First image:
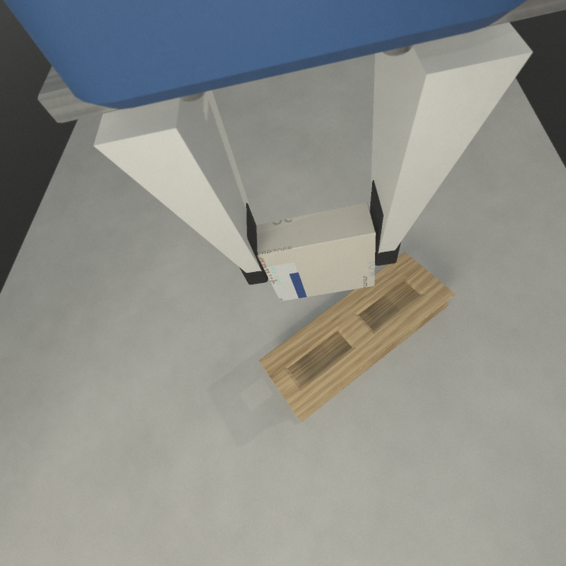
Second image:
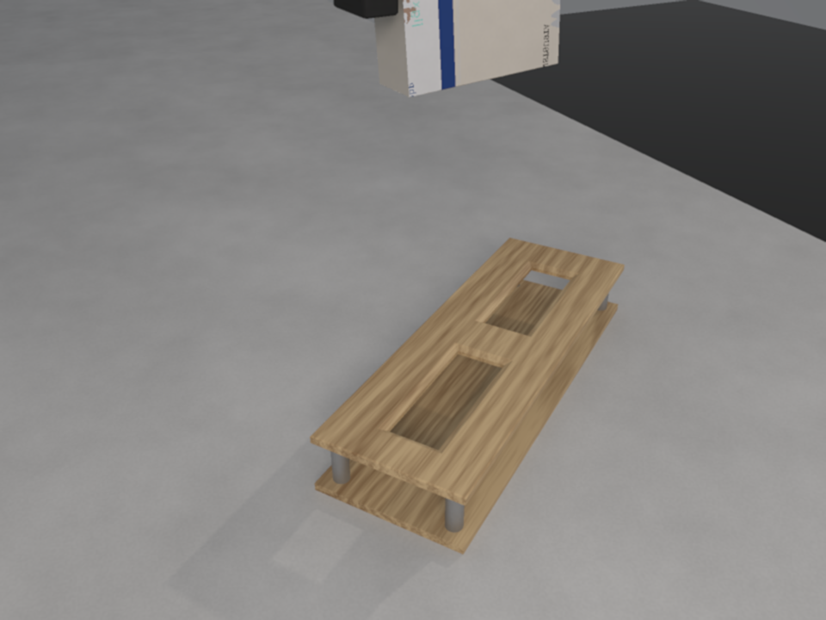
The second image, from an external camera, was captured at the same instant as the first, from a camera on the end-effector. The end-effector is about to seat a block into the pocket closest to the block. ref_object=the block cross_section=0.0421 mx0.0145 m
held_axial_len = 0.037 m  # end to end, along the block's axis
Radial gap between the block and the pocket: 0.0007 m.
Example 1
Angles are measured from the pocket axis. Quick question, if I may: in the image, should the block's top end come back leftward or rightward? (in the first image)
It should come back 3° rightward.

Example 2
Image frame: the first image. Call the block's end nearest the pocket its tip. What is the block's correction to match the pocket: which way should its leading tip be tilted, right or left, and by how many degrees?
Left, 3 degrees

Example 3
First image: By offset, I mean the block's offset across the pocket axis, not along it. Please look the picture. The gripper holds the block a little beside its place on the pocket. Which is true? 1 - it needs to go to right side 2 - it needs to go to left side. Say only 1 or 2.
2

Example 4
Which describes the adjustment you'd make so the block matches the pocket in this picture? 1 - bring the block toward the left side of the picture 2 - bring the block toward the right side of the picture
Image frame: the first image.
1

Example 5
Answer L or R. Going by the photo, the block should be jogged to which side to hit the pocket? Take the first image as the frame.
L

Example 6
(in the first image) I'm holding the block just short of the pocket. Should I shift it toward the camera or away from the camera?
I should shift it toward the camera.

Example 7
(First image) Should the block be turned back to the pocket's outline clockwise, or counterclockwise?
counterclockwise

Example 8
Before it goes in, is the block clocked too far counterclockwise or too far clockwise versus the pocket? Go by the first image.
clockwise

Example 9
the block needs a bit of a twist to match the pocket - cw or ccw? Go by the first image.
ccw

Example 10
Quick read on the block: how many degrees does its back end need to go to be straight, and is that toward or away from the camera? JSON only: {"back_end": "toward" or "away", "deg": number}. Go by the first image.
{"back_end": "toward", "deg": 2}

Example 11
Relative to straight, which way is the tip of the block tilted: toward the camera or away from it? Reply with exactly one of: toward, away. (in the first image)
toward
